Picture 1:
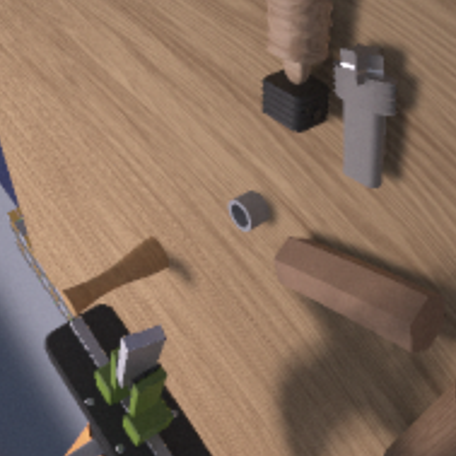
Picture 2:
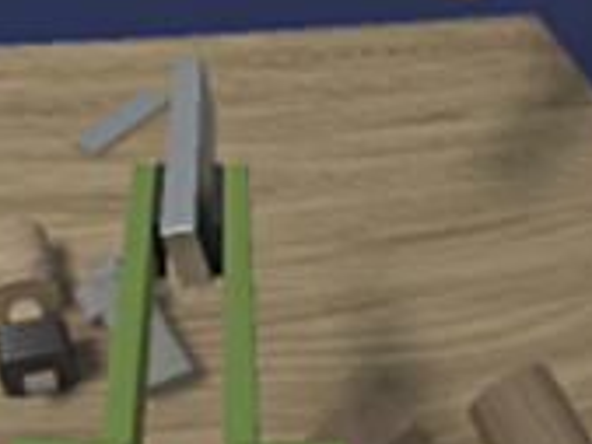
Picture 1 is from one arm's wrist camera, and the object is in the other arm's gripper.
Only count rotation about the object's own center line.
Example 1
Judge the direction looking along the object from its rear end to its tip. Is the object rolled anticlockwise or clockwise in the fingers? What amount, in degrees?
12 deg anticlockwise

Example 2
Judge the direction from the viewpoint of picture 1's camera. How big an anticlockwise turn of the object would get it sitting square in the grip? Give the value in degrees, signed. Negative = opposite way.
12

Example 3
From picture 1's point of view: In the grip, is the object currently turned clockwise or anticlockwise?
clockwise

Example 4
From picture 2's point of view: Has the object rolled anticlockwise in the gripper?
yes
